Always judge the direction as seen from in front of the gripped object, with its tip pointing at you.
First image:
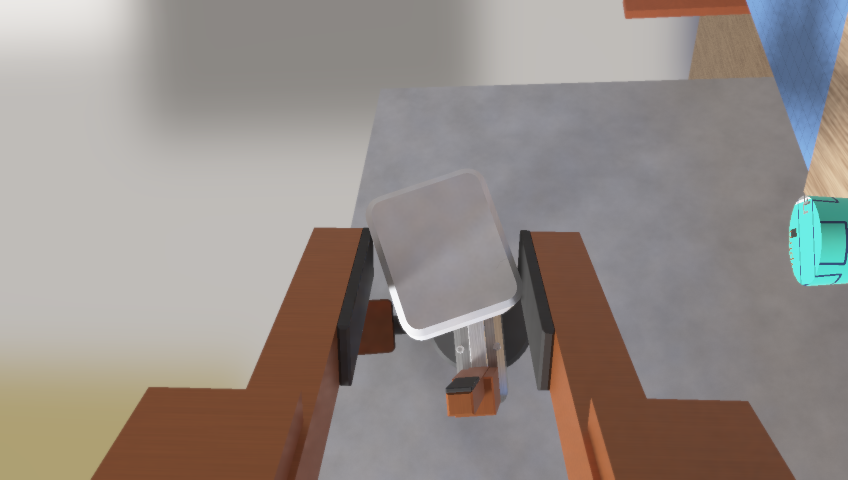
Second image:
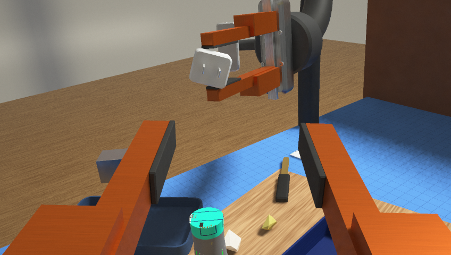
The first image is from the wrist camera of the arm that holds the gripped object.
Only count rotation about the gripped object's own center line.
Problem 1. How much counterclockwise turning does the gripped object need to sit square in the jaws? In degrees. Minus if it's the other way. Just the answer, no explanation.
+20
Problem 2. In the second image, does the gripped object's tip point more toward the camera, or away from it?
toward
